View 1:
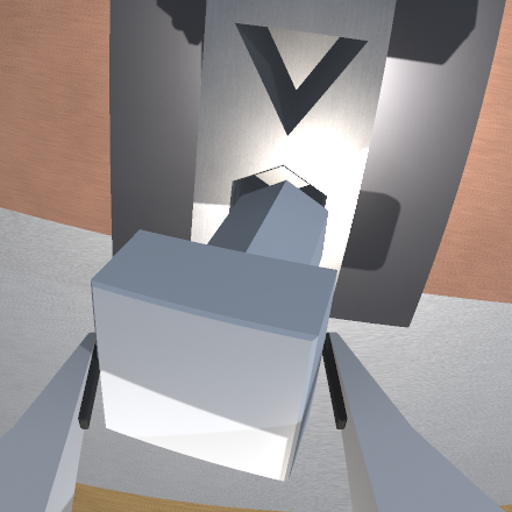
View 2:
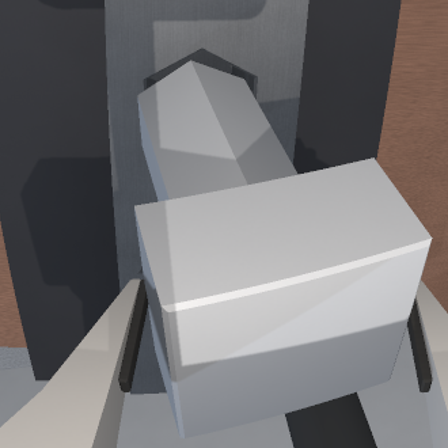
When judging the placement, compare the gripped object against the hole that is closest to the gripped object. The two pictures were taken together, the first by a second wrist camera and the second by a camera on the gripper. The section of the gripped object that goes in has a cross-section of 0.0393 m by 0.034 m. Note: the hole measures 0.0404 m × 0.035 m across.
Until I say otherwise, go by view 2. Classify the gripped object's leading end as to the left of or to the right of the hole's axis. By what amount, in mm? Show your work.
Tip at (191, 110), hole at (200, 107)
Gap along the axis ≈ 5.4 mm
Pushed straight in, it lands at (190, 102)
Its miss has a component of 9.2 px to the left
Scale that way ≈ 3.06 px/mm
Offset = 9.2 / 3.06 = 3.0 mm
Answer: 3.0 mm left
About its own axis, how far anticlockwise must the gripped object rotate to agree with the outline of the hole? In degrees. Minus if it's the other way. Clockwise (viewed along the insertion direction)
-4
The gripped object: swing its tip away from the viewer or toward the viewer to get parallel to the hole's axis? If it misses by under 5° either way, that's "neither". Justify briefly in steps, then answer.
If it were straight, the gripped object would be seen about 30° from end-on
It's seen about 38° from end-on
Its rear end leans 38 - 30 = 8° away from the viewer, so its tip points toward the viewer
Answer: Away
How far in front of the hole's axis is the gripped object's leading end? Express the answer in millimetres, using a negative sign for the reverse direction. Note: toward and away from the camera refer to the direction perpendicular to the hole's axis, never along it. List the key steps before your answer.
View 2: tip at (191, 110), hole at (200, 107)
View 1: tip at (282, 224), hole at (276, 211)
Let g be the gap along the axis, d the offset away from view 2's camera, and s the offset to the right in view 2
s ≈ -3.0 mm
In view 2 it looks 0.5 mm out along the axis: 0.5 g + 0.87 d + 0.01 s = 0.5
In view 1 it looks 4.5 mm out along the axis: 0.56 g - 0.81 d + 0.18 s = 4.5
Solving: g = 5.4 mm, d = -2.5 mm
Answer: 2.5
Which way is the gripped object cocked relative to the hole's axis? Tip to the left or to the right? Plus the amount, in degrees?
7° left
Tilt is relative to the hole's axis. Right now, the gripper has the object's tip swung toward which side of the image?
Left
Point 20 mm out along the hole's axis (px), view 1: (270, 241)
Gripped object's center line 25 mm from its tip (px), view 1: (266, 257)
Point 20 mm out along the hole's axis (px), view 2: (207, 139)
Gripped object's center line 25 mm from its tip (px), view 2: (211, 159)
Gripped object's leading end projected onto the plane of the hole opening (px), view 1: (284, 216)
